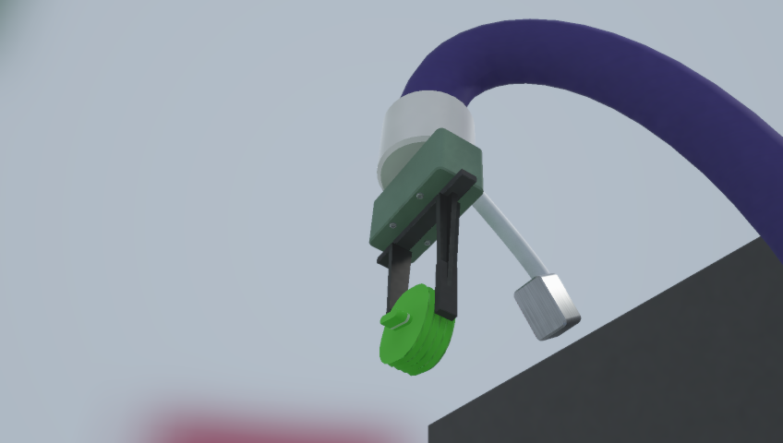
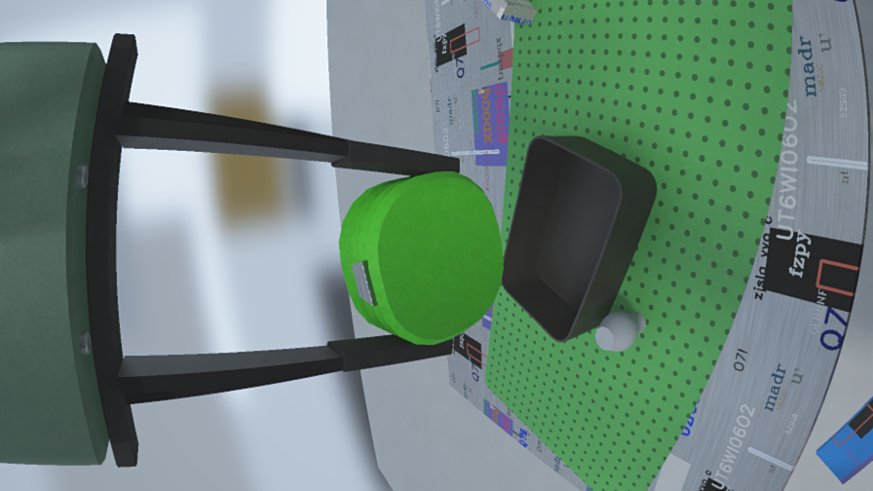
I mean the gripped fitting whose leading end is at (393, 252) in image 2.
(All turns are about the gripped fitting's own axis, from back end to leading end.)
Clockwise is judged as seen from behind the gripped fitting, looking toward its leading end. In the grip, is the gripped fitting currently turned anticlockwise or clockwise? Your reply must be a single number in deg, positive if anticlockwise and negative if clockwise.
17

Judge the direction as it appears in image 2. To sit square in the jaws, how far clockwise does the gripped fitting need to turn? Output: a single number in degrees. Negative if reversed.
17

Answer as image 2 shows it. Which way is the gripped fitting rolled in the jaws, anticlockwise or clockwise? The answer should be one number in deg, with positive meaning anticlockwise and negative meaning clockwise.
17

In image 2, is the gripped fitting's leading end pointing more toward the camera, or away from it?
Away
